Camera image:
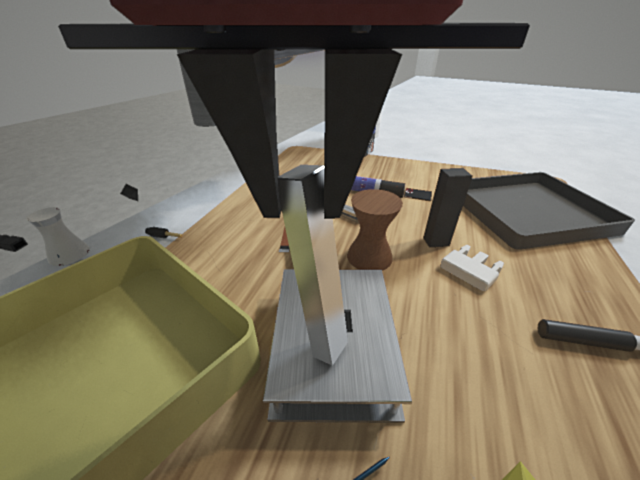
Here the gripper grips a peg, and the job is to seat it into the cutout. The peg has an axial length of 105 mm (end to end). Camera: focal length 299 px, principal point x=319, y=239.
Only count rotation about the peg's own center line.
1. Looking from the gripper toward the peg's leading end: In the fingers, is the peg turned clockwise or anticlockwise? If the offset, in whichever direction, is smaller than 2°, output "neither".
Clockwise

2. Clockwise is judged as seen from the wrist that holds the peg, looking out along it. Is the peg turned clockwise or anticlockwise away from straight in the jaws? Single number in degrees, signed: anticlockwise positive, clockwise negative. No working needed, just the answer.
-32

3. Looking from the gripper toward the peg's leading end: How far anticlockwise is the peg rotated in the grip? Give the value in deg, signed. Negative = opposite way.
-32
